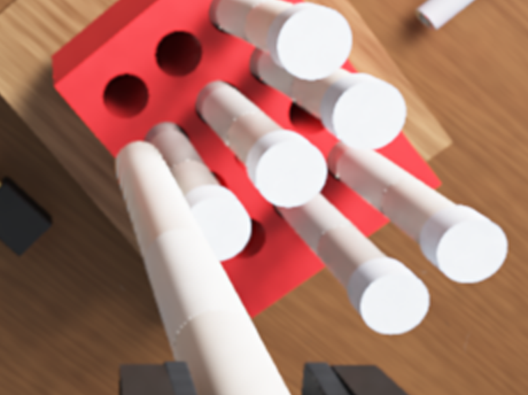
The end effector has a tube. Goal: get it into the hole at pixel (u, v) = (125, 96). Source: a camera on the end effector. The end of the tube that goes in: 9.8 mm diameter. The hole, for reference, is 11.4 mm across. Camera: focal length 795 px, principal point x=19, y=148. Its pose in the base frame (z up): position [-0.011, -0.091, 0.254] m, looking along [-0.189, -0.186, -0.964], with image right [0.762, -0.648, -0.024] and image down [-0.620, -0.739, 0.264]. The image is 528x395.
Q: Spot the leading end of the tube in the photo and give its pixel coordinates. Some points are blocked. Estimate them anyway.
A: x=137, y=163
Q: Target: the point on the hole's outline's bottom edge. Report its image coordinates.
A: x=124, y=118
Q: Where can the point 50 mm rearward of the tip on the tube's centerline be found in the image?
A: x=177, y=256
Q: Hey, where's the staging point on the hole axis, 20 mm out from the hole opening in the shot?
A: x=135, y=114
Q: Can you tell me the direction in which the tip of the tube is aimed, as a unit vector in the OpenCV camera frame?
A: [0.02, -0.26, 0.96]
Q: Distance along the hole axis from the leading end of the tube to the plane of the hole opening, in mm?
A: Hard to tell from nearly end-on: probably 19 to 39 mm. A look from the side would settle it.
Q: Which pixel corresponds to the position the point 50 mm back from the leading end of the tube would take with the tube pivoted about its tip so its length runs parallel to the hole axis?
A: x=177, y=256
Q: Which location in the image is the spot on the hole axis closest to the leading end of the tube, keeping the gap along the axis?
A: x=139, y=123
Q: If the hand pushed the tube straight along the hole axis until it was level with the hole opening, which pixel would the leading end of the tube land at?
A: x=124, y=130
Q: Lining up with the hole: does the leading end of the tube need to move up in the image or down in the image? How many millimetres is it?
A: Up, 8.7 mm
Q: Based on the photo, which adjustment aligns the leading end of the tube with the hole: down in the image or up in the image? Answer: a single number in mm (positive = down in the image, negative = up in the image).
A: -8.7
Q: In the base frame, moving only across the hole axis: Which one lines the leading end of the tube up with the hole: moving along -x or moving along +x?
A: +x
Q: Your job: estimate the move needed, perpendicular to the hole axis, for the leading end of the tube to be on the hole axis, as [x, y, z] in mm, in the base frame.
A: [5.7, 6.6, 0.0]
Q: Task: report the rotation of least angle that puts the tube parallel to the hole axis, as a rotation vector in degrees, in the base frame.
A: [0, 0, 0]
